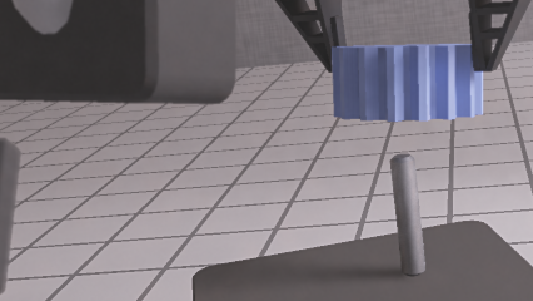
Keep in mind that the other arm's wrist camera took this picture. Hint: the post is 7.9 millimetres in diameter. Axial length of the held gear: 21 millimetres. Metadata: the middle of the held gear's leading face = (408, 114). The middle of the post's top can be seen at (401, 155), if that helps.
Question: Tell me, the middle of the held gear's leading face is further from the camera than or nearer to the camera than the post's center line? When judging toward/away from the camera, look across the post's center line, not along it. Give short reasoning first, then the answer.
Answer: Lower end at (408, 114), post at (401, 155)
Gap along the axis ≈ 11.9 mm
Pushed straight on, it lands at (411, 151)
Its miss has a component of 3.7 px further from the camera
Scale that way ≈ 0.81 px/mm
Offset = 3.7 / 0.81 = 4.6 mm
Answer: further
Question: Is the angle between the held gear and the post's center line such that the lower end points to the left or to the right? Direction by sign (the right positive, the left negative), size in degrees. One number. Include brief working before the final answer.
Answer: Lower end at (408, 114)
20 mm back along its center line: (407, 49)
If it were straight, that would be at (401, 50)
The difference has a component of 5.4 px to the right
At about 3.25 px/mm, that's 5.4 / 3.25 = 1.7 mm
Its top leans asin(1.7 / 20) = 5° that way, so its lower end points to the left
Answer: -5
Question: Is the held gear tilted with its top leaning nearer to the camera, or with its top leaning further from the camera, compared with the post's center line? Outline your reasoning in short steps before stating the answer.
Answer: If it were straight, the held gear would be seen about 78° from end-on
It's seen about 85° from end-on
Its top leans 85 - 78 = 7° further from the camera, so its lower end points nearer to the camera
Answer: further
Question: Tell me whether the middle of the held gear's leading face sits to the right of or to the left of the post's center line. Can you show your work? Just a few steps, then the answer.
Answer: Lower end at (408, 114), post at (401, 155)
Gap along the axis ≈ 11.9 mm
Pushed straight on, it lands at (411, 151)
Its miss has a component of 10.4 px to the right
Scale that way ≈ 3.18 px/mm
Offset = 10.4 / 3.18 = 3.3 mm
Answer: right
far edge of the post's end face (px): (401, 153)
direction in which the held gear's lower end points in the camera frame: [0.02, 0.98, 0.19]
